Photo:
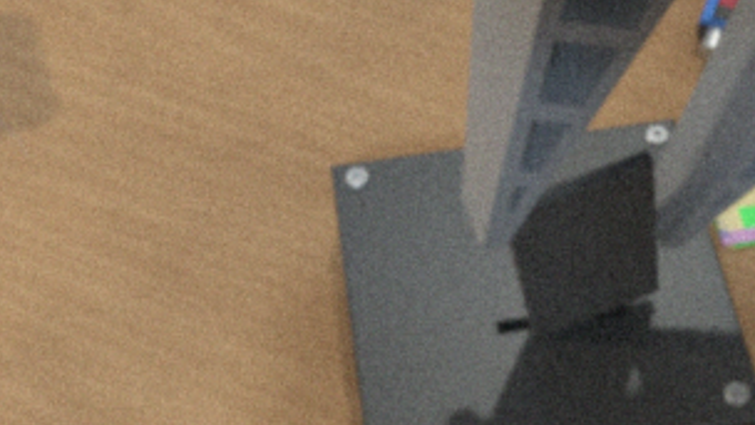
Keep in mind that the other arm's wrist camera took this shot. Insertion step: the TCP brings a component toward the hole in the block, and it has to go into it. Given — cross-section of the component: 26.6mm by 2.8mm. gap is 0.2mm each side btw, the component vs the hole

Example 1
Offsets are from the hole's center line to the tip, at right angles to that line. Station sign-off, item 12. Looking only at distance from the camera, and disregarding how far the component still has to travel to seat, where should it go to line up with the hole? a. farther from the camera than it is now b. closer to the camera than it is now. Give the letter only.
b
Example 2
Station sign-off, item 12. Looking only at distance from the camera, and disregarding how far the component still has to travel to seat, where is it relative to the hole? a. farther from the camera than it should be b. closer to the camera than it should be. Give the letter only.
a
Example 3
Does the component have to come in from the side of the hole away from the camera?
Yes
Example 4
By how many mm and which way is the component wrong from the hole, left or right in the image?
6 mm right
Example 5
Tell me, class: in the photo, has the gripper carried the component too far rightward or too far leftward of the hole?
It has carried it too far rightward.
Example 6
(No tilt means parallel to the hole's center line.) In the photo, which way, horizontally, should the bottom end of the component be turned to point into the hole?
Left
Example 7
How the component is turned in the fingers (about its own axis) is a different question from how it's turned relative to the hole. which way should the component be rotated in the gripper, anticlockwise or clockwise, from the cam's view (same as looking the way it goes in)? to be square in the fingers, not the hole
clockwise
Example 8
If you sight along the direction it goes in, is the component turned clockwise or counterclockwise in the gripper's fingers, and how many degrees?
Counterclockwise, 2 degrees
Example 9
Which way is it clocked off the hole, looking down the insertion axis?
Counterclockwise
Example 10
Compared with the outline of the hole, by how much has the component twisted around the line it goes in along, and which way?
Anticlockwise, 10°.
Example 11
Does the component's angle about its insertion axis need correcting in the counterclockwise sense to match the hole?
No.
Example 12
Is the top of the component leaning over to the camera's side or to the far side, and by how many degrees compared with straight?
To the camera's side, 2 degrees.
